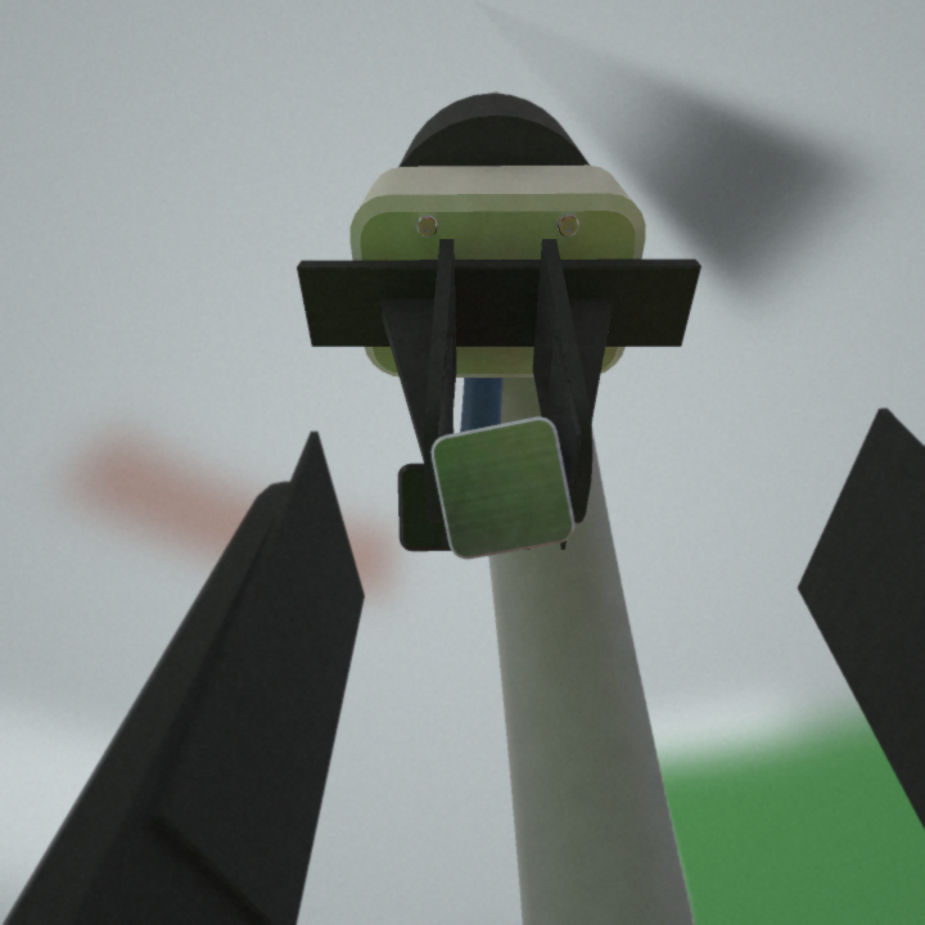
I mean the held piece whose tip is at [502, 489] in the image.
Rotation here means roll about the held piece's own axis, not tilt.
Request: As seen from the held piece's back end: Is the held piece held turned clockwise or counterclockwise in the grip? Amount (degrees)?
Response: 12° clockwise
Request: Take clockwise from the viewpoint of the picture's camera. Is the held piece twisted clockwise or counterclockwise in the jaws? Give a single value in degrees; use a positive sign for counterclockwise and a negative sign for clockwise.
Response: 12
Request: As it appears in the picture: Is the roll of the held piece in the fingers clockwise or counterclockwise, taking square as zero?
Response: Counterclockwise
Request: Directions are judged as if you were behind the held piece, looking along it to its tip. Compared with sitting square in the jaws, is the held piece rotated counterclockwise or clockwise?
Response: Clockwise
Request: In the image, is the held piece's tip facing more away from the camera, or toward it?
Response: Toward
